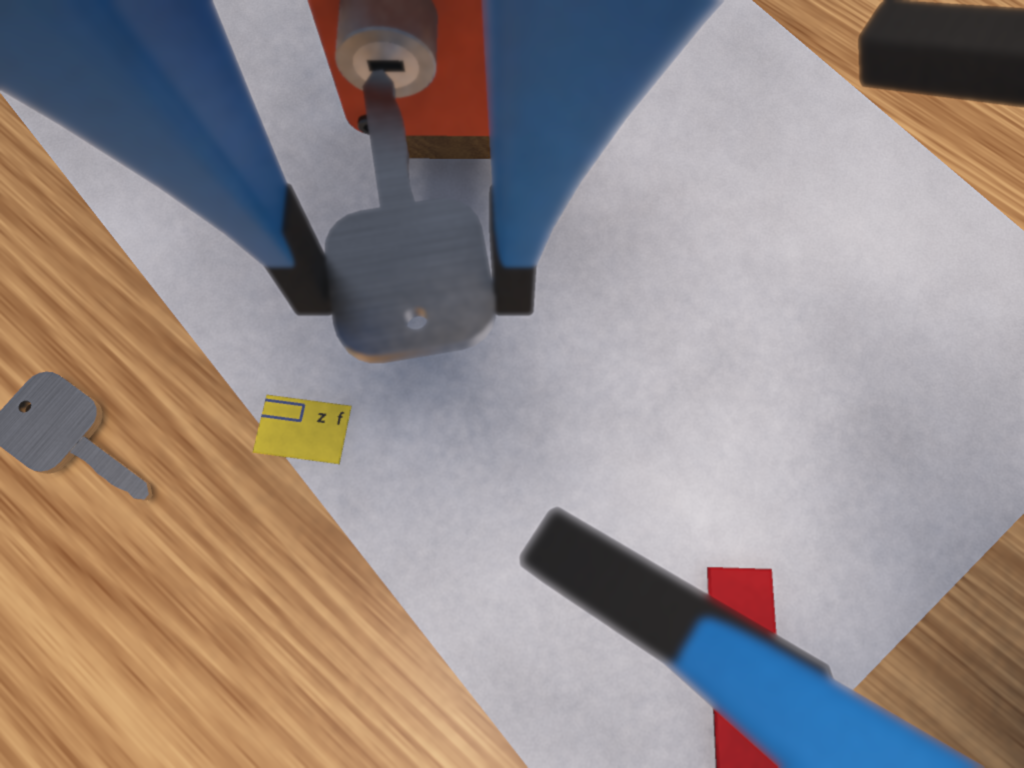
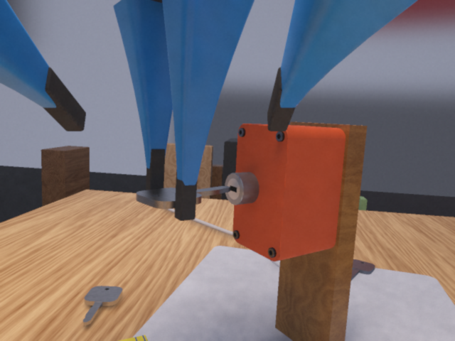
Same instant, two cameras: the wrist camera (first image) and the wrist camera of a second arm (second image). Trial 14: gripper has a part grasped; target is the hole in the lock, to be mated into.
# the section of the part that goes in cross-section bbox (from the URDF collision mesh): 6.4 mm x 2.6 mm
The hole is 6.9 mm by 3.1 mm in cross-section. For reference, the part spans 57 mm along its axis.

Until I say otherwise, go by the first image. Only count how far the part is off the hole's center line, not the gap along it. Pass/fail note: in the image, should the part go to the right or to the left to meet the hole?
To the right

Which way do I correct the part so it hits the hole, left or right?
right

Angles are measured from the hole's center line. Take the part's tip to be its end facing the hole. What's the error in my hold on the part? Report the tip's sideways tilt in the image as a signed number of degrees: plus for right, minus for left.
-10°

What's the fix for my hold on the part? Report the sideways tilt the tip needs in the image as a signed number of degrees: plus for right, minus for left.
10°

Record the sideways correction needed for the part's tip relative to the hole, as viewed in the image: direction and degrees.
Right, 10°
